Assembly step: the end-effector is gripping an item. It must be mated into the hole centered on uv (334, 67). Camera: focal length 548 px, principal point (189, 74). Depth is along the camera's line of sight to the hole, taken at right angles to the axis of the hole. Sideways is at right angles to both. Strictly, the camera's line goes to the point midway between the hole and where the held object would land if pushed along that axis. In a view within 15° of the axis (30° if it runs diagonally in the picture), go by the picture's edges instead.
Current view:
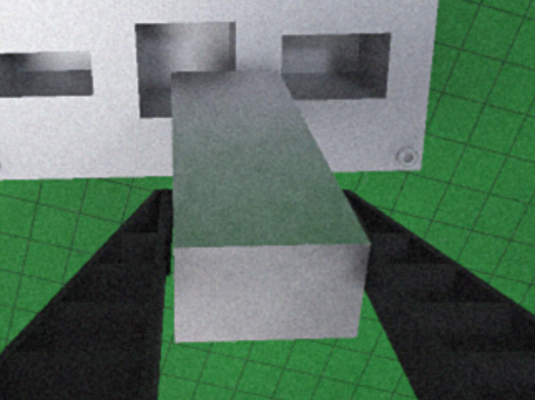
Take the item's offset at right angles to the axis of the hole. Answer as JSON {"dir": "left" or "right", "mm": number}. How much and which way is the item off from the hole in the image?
{"dir": "left", "mm": 37}
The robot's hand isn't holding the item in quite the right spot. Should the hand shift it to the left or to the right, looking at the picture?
It should shift it to the right.
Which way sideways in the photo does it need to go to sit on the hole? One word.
right
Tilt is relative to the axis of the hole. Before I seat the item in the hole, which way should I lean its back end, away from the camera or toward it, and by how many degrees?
Toward the camera, by 5.0 degrees.
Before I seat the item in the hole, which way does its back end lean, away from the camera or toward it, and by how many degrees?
Away from the camera, by 5.0 degrees.
